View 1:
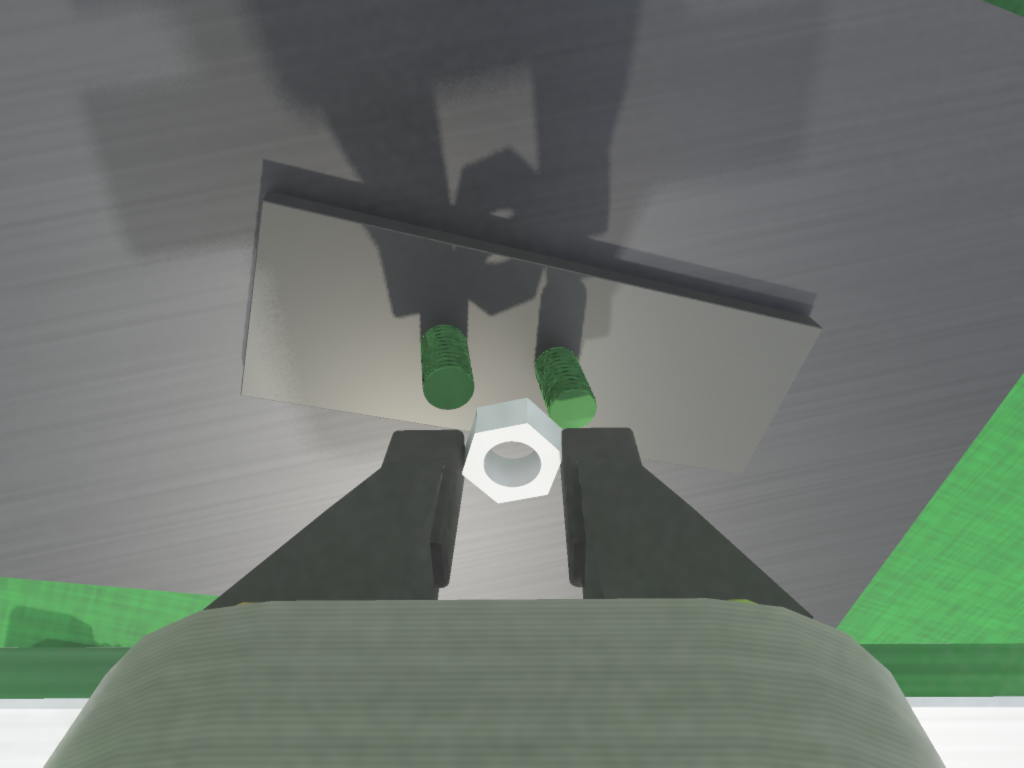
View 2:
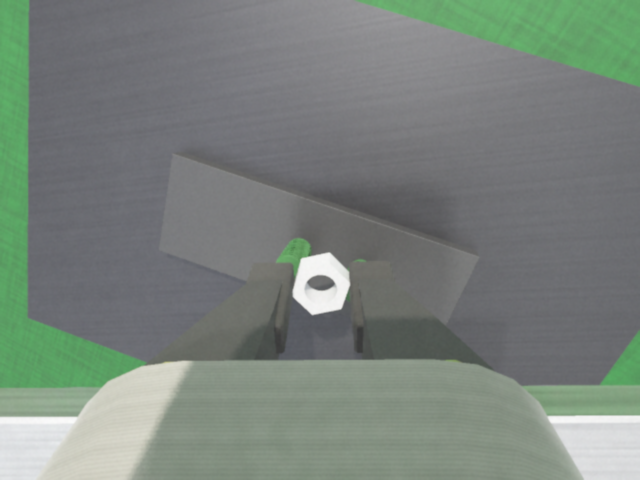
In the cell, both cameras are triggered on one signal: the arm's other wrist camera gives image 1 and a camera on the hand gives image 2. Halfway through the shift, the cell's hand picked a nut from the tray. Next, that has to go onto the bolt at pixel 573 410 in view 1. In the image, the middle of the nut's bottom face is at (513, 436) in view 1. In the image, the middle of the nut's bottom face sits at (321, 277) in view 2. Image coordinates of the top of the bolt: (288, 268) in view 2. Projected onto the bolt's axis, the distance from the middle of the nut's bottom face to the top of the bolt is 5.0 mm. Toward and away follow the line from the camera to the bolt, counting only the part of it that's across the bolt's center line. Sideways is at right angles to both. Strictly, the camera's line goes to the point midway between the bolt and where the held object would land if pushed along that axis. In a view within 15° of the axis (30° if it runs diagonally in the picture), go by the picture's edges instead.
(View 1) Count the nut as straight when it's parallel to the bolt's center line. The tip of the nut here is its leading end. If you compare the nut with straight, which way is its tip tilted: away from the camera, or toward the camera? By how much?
Away from the camera, 3 degrees
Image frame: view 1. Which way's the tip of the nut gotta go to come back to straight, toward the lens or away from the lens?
Toward
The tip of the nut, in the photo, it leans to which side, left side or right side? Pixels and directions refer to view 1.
right
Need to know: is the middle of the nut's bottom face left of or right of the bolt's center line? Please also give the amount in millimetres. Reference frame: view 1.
left, 10 mm
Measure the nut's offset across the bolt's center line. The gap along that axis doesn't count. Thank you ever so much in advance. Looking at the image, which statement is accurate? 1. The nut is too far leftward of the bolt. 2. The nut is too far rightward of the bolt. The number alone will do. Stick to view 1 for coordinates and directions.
1
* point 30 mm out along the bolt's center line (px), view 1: (626, 547)
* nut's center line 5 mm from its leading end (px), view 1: (512, 457)
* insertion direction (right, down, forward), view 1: [-0.14, -0.52, 0.85]
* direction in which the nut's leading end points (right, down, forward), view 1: [0.02, -0.52, 0.86]
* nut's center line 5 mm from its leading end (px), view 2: (320, 286)
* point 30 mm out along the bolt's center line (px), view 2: (252, 327)
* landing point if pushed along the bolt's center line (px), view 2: (324, 269)
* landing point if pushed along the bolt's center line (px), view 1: (508, 418)
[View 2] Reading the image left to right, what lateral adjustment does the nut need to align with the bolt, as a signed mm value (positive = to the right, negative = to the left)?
-9 mm
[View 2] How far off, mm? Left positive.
-9 mm
